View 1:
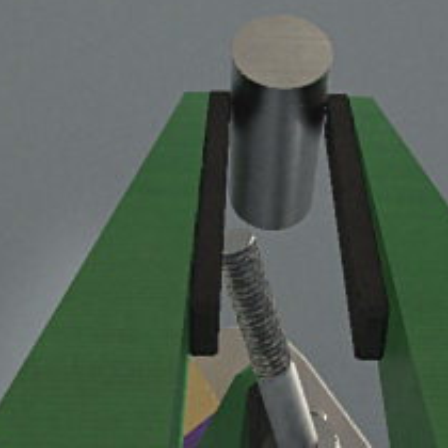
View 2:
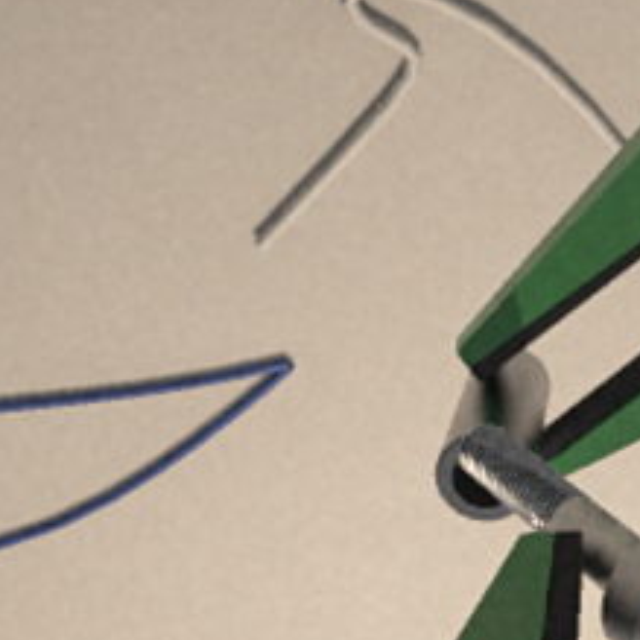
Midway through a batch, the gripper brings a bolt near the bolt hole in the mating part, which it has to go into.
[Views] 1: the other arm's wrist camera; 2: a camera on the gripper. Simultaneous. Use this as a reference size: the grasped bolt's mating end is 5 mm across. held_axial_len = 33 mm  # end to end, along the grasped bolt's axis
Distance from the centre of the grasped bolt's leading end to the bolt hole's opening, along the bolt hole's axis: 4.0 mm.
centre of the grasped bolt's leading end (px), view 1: [233, 239]
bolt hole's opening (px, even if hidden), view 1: [270, 193]
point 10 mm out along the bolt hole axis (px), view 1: [267, 241]
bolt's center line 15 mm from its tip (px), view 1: [268, 350]
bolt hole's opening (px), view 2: [484, 479]
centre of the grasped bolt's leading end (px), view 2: [481, 446]
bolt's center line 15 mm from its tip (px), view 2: [561, 513]
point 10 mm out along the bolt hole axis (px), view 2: [470, 531]
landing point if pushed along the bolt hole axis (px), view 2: [486, 428]
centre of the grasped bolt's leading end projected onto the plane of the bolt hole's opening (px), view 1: [234, 219]
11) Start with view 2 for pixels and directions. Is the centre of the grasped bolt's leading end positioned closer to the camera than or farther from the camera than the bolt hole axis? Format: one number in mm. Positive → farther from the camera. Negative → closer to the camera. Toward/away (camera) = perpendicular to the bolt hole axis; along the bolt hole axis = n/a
-5
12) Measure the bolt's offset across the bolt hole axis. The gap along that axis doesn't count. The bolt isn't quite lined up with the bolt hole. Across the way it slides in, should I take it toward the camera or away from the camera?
away
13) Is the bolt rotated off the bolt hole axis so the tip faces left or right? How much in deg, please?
31.4° left
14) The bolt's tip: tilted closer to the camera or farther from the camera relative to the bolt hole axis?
farther
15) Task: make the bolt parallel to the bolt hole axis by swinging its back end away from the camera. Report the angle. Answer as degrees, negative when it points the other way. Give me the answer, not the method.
10.4
